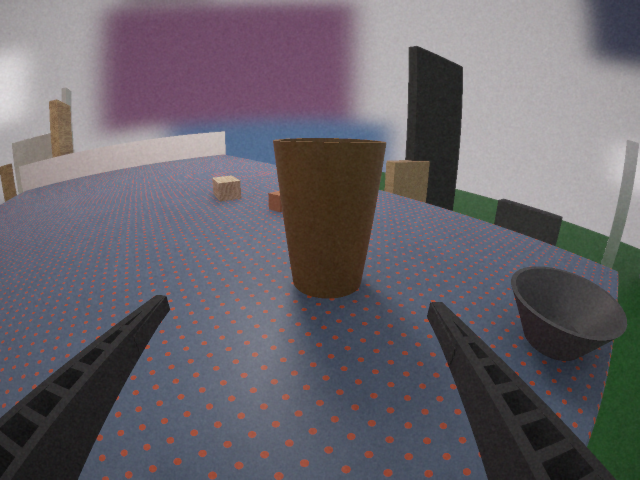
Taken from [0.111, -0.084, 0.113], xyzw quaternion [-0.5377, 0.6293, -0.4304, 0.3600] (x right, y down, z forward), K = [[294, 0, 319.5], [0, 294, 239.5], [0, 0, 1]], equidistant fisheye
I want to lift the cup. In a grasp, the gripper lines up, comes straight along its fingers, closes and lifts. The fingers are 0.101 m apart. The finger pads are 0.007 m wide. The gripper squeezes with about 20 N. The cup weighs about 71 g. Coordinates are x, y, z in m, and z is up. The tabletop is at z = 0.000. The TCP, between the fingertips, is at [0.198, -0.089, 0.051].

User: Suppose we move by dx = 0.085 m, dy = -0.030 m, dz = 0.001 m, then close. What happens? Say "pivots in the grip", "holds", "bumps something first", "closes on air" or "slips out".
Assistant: slips out
